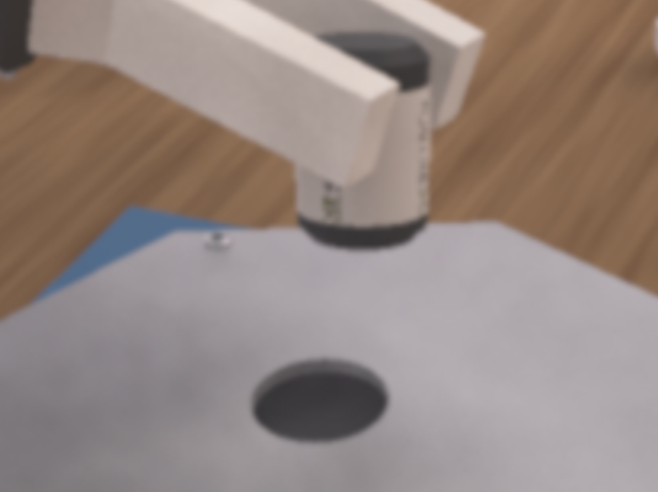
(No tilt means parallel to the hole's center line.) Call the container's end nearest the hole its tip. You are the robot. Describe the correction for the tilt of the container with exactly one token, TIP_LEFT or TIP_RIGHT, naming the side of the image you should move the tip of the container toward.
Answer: TIP_RIGHT

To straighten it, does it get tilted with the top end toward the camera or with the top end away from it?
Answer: Top toward

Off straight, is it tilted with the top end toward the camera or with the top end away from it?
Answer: Top away

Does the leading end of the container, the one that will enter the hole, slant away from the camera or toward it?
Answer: toward

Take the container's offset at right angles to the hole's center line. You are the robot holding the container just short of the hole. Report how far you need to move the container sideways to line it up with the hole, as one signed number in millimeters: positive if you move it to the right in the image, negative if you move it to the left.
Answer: -8.8 mm

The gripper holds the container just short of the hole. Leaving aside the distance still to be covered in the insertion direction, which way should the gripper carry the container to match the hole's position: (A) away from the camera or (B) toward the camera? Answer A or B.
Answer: B

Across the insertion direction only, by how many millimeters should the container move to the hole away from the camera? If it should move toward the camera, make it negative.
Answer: -7.7 mm
